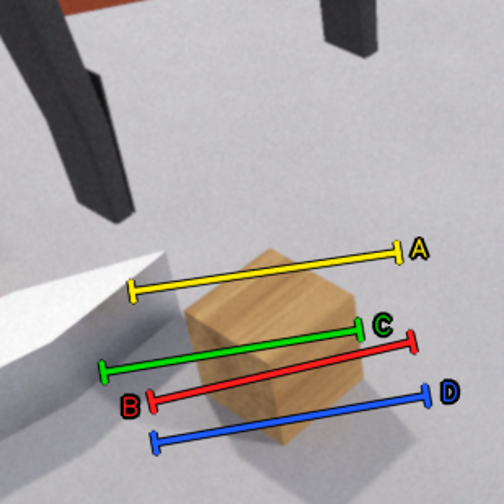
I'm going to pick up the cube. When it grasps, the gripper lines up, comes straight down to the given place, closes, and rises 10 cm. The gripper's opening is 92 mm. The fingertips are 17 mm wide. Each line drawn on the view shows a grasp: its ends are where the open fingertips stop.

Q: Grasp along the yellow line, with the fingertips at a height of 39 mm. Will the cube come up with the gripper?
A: No
